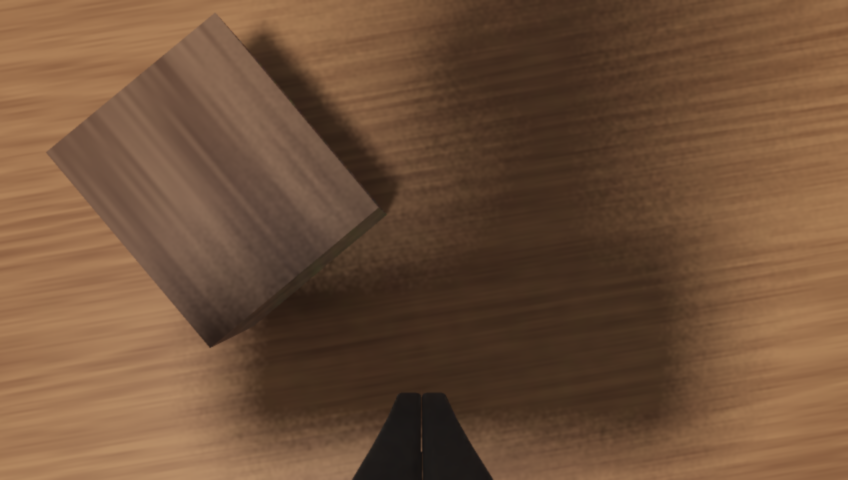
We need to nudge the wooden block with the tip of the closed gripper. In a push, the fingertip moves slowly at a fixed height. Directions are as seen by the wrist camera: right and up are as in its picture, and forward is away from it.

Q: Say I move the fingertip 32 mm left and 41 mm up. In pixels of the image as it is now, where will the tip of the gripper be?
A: (296, 239)

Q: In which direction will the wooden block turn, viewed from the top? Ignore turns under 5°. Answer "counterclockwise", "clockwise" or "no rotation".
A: no rotation
